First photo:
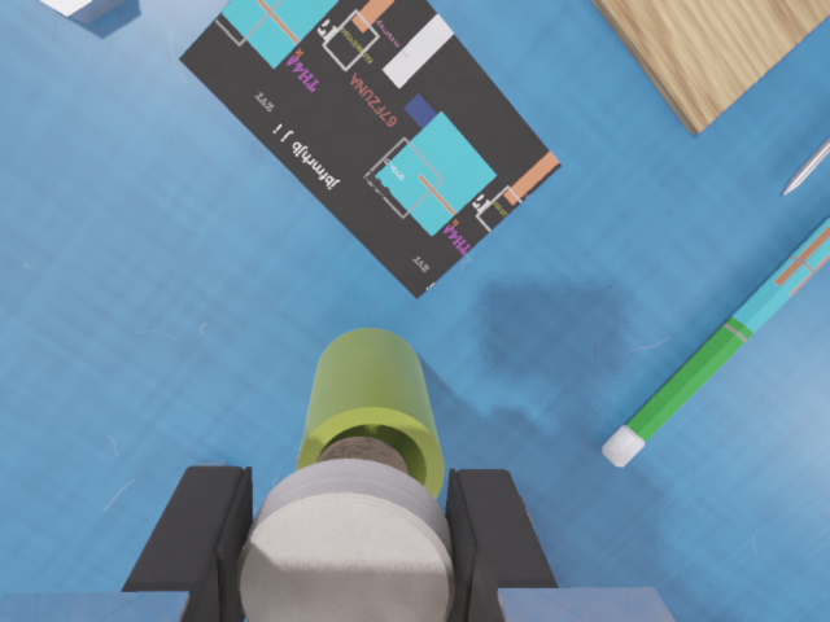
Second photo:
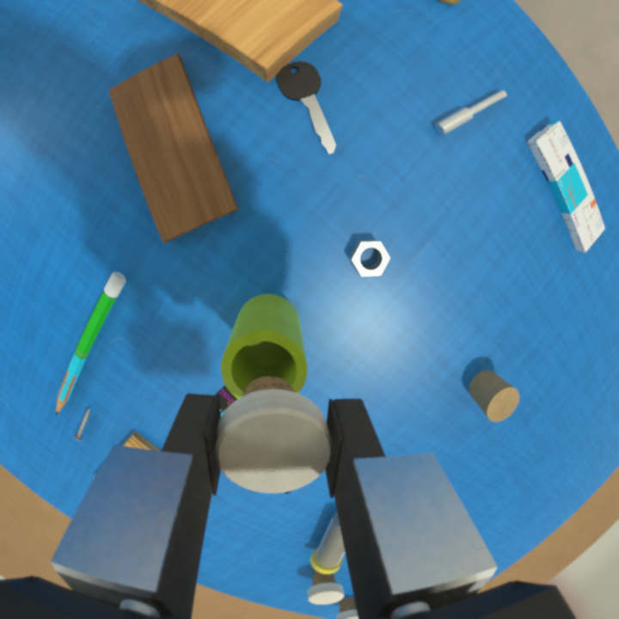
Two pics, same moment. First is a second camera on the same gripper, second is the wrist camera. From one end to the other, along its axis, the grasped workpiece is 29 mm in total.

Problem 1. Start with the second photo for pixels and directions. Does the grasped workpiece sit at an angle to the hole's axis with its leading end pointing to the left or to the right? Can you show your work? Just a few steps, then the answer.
Leading end at (269, 399)
20 mm back along its center line: (272, 436)
If it were straight, that would be at (267, 436)
The difference has a component of 5.1 px to the right
At about 3.46 px/mm, that's 5.1 / 3.46 = 1.5 mm
Its rear end leans asin(1.5 / 20) = 4° that way, so its leading end points to the left
Answer: left
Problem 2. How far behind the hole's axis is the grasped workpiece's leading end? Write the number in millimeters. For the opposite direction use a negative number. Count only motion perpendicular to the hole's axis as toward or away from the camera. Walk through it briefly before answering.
The second photo: leading end at (269, 399), hole at (263, 371)
The first photo: leading end at (361, 479), hole at (370, 473)
Let g be the gap along the axis, d the offset away from the second photo's camera, and s the offset to the right in the second photo
s ≈ 2.5 mm
In the second photo it looks 9.4 mm out along the axis: 0.47 g + 0.88 d - 0.02 s = 9.4
In the first photo it looks 0.9 mm out along the axis: 0.55 g - 0.83 d - 0.09 s = 0.9
Solving: g = 10.1 mm, d = 5.3 mm
Answer: 5.3
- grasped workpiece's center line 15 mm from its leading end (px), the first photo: (353, 529)
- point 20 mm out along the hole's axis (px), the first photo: (372, 537)
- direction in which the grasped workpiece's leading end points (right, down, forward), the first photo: [-0.01, -0.28, 0.96]
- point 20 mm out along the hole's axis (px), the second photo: (261, 401)
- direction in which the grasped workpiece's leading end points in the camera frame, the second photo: [-0.15, -0.31, 0.94]
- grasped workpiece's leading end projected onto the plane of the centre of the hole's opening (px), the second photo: (269, 384)
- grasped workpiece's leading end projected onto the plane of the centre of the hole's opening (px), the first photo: (361, 451)
